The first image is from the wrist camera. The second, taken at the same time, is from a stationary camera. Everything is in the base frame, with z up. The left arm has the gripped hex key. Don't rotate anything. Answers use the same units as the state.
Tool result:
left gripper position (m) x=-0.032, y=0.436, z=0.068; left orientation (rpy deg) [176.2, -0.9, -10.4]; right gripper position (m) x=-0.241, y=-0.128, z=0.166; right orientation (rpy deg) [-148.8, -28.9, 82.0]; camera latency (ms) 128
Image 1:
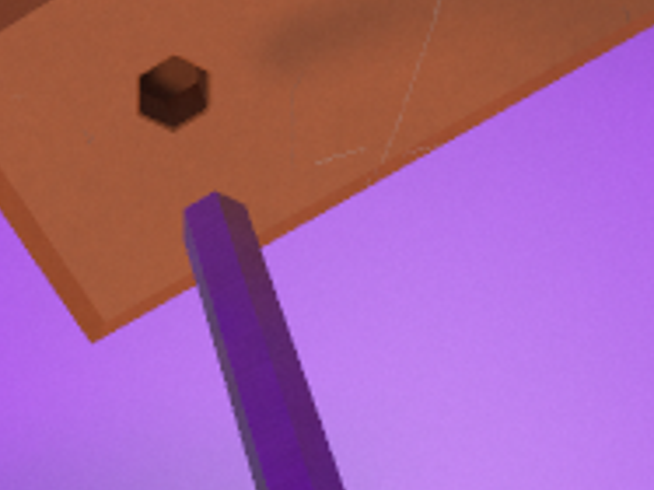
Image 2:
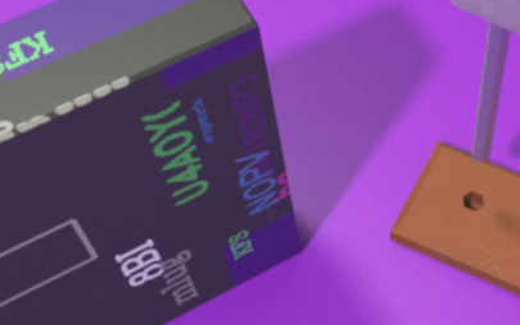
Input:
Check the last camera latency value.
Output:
128 ms
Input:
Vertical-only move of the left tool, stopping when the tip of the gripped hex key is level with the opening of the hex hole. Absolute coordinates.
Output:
x=-0.032, y=0.436, z=0.050
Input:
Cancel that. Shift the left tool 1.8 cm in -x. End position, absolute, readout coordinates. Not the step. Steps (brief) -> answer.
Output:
Now at x=-0.032, y=0.436, z=0.068
Move by x=-0.018, y=0.000, z=0.000
x: -0.032 - 0.018 = -0.050
y: 0.436 + 0.000 = 0.436
z: 0.068 + 0.000 = 0.068
Answer: x=-0.050, y=0.436, z=0.068
